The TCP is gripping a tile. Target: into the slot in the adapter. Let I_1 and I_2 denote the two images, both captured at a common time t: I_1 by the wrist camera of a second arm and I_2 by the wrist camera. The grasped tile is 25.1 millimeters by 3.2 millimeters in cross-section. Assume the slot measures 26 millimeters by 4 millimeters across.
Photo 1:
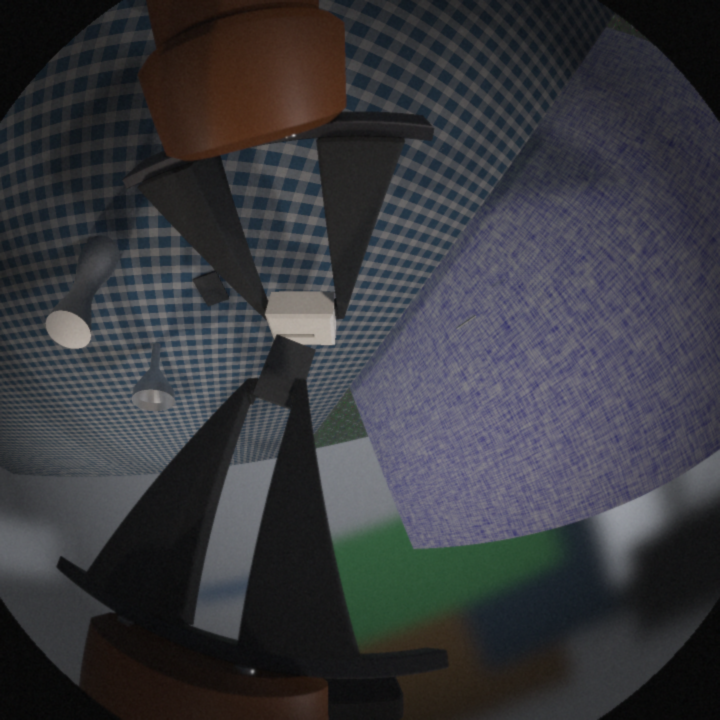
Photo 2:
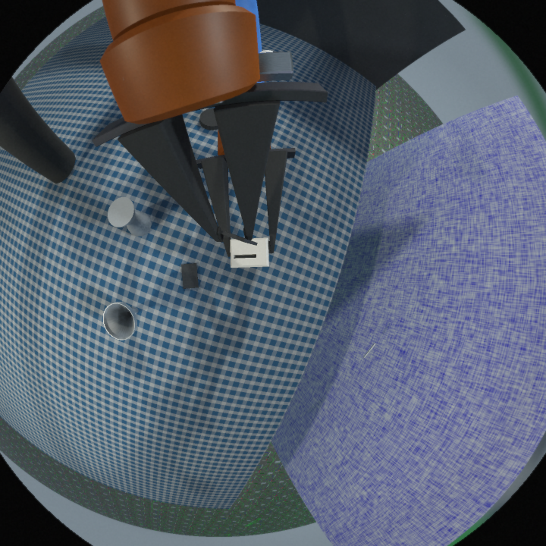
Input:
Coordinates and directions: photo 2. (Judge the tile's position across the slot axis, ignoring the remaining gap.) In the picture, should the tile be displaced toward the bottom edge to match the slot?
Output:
Yes
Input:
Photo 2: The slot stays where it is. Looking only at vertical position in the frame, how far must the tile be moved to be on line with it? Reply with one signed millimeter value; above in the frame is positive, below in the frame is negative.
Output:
-15.9 mm
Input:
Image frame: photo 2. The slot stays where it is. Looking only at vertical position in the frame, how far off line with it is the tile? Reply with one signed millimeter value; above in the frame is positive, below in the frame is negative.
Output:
+15.9 mm
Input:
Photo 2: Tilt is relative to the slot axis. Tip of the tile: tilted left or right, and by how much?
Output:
Right by 10.7°
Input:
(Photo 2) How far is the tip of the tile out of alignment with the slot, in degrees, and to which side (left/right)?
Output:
10.7 degrees, right
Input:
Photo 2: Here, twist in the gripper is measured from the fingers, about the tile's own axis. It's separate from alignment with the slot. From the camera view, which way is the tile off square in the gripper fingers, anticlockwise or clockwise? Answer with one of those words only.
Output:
clockwise
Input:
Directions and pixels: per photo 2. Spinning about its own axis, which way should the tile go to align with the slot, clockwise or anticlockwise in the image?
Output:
It should go anticlockwise.
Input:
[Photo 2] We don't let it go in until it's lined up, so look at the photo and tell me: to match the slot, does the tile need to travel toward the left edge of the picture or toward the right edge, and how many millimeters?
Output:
Toward the left edge, 4.4 mm
